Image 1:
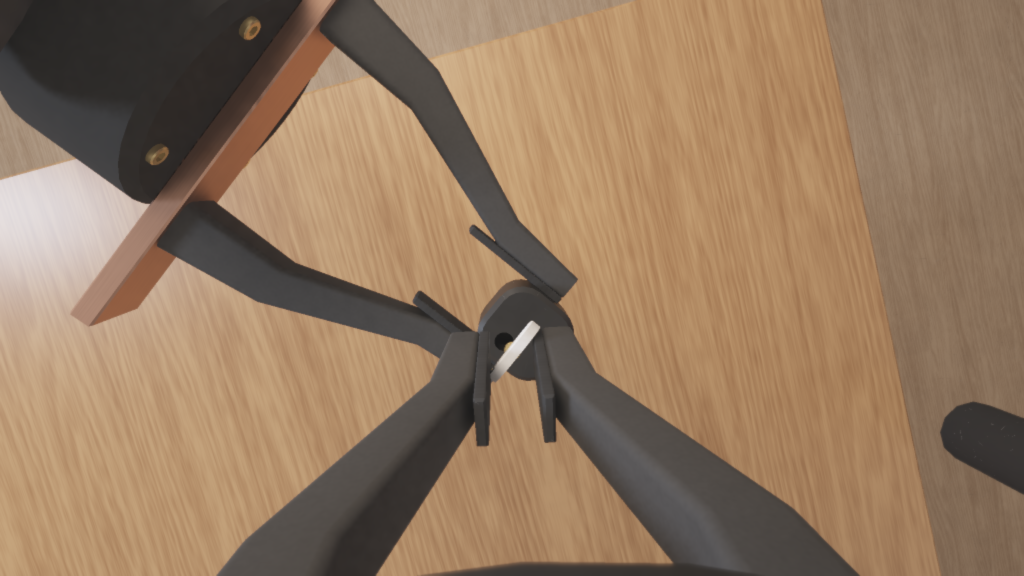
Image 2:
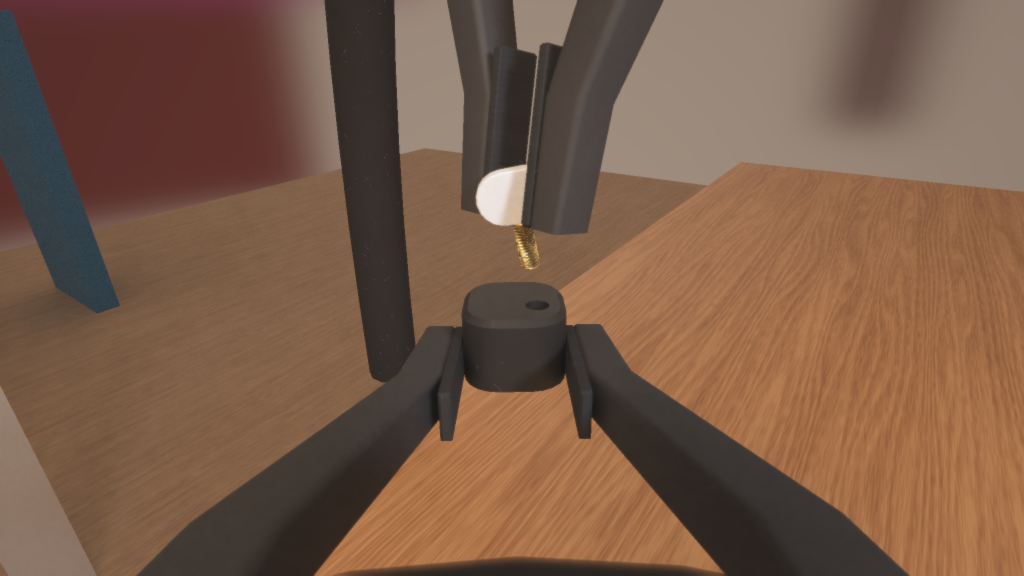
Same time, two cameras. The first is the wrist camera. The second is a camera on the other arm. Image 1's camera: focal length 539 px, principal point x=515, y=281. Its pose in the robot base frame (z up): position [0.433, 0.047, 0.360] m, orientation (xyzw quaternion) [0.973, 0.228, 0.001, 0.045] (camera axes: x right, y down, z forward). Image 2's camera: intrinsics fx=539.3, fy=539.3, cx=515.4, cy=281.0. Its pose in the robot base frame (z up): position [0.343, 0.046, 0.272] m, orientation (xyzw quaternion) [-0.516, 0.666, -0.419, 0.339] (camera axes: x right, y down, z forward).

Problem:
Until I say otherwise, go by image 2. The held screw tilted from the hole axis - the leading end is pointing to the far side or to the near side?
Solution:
far side

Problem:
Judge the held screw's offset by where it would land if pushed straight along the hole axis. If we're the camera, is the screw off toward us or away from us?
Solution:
away from us

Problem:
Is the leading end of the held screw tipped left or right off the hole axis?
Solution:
right

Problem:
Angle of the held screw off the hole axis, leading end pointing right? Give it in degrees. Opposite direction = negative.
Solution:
10

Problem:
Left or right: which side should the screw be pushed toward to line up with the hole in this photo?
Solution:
right

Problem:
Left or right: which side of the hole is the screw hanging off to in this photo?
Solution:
left

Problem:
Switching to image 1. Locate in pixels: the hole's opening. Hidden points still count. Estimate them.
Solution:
x=504, y=341

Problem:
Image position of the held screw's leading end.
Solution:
x=512, y=349

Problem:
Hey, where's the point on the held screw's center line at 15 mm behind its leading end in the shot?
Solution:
x=513, y=351

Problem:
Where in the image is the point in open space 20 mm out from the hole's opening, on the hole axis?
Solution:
x=504, y=363

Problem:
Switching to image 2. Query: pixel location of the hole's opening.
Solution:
x=537, y=305

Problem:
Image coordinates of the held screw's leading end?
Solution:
x=530, y=265

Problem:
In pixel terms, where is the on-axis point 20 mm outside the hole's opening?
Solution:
x=537, y=212

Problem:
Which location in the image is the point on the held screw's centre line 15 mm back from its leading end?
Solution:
x=517, y=198

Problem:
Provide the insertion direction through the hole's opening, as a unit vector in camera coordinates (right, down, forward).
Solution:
[0.01, 0.93, 0.36]

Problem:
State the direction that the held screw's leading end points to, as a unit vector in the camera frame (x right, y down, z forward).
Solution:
[0.19, 0.85, 0.49]

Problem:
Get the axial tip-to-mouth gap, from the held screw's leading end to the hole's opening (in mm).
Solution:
8.4

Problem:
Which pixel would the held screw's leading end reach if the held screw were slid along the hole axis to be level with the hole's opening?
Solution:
x=530, y=302

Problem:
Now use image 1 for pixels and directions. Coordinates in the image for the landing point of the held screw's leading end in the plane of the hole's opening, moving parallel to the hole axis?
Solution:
x=511, y=341

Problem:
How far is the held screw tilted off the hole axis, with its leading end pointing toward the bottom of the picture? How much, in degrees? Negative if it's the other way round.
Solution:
14

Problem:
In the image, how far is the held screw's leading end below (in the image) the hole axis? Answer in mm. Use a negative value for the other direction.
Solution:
0.0
